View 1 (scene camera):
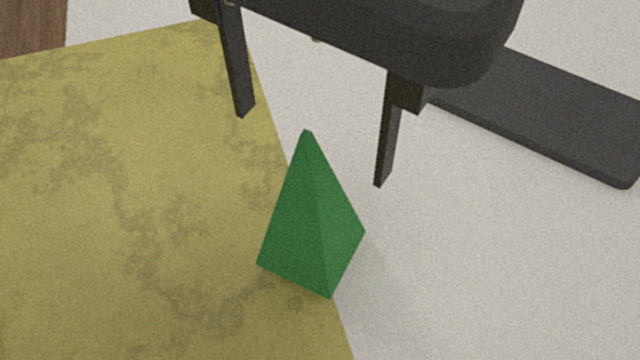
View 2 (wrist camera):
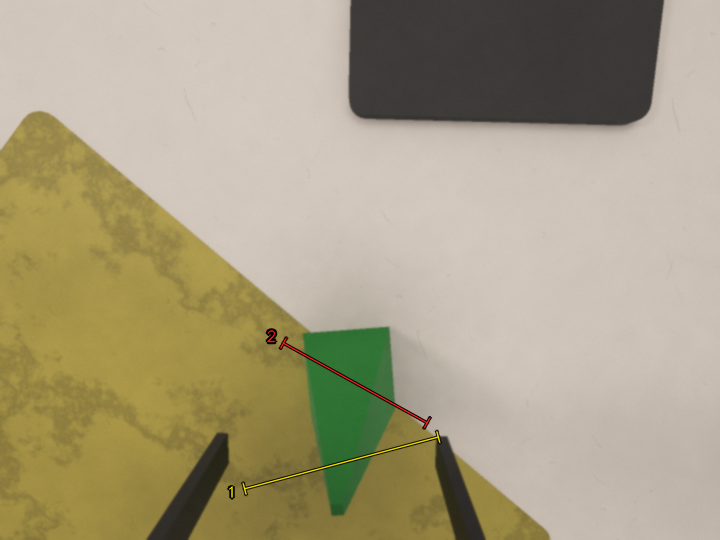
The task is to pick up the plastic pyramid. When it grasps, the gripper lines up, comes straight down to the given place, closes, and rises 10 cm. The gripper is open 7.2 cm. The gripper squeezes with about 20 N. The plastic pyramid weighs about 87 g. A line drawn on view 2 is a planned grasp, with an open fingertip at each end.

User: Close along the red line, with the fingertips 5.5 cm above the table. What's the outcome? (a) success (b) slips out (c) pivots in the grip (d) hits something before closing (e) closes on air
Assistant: b

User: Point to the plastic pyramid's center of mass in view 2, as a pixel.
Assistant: (347, 394)
